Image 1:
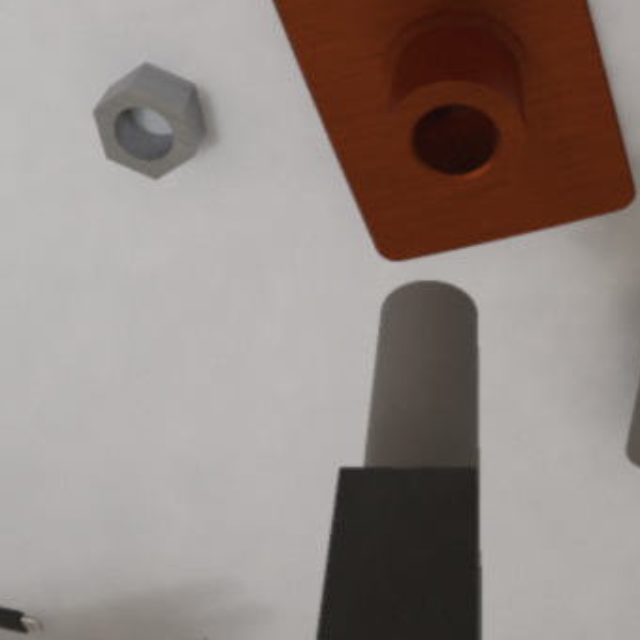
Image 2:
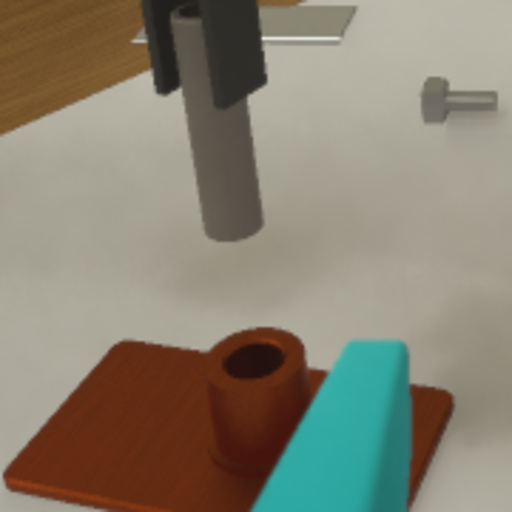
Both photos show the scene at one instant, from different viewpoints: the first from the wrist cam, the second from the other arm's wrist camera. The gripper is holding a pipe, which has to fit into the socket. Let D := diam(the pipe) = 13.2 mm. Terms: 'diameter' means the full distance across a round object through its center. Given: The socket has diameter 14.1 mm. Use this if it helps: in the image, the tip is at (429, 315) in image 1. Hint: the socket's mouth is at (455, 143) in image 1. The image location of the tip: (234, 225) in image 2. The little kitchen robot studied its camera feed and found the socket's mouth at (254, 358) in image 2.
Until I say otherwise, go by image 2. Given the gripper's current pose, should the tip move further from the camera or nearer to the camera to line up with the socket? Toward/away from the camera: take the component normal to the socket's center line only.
Further

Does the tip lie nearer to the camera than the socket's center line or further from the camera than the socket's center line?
Nearer

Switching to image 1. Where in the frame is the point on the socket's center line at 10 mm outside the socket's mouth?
(454, 176)

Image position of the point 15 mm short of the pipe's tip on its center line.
(425, 396)

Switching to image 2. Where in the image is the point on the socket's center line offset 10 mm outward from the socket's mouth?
(249, 323)

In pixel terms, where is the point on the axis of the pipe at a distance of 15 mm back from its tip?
(225, 166)

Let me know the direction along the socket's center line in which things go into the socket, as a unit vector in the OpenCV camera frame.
[0.06, 0.92, 0.38]

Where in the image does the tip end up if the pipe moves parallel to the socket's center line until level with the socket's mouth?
(255, 369)

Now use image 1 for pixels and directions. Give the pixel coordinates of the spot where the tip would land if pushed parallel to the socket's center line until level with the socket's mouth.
(437, 158)

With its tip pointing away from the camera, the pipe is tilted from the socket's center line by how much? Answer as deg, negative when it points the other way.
0
